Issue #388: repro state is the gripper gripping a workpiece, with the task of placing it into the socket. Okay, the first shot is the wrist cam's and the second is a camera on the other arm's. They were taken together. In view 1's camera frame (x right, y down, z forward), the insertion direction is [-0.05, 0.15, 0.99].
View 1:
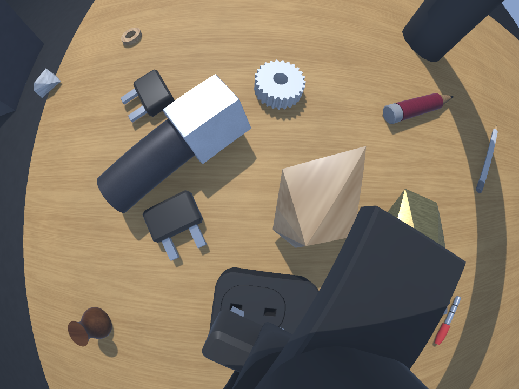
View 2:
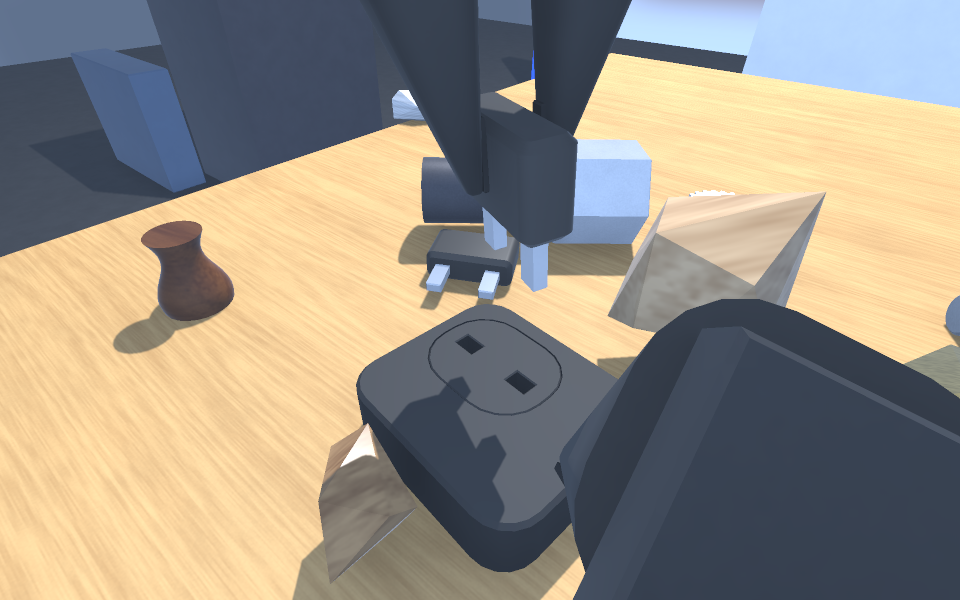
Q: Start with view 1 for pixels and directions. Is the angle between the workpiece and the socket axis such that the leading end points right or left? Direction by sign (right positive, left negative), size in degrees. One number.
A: 4
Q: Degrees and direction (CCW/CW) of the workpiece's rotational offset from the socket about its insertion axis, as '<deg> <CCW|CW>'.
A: 19 CW
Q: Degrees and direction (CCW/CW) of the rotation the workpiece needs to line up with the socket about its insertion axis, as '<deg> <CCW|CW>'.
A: 19 CCW
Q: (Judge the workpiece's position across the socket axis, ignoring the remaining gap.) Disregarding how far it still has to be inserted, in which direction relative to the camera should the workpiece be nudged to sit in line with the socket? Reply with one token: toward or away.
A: away
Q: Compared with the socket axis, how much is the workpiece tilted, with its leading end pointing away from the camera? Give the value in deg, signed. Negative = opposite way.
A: -4
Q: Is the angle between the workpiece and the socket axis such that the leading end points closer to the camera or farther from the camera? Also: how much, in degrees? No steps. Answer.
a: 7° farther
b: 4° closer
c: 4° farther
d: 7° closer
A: b
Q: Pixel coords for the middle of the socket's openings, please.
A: [253, 310]
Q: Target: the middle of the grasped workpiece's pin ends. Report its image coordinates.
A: [256, 320]
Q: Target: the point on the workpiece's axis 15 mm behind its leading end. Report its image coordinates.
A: [256, 334]
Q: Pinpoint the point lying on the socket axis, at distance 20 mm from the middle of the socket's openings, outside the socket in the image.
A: [254, 321]
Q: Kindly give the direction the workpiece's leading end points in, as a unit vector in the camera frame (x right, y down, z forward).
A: [0.00, 0.08, 1.00]
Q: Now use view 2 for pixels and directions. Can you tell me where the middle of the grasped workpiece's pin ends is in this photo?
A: [513, 263]
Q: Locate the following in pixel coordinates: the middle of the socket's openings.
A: [493, 362]
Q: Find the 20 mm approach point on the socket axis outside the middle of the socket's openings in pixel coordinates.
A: [496, 310]
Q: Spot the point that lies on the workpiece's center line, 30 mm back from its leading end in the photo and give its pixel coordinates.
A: [510, 155]
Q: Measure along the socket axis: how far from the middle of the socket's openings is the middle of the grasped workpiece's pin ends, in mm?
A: 33 mm
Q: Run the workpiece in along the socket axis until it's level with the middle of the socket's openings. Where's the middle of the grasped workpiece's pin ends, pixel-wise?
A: [507, 353]
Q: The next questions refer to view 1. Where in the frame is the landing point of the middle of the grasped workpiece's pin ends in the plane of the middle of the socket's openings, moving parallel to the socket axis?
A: [254, 301]
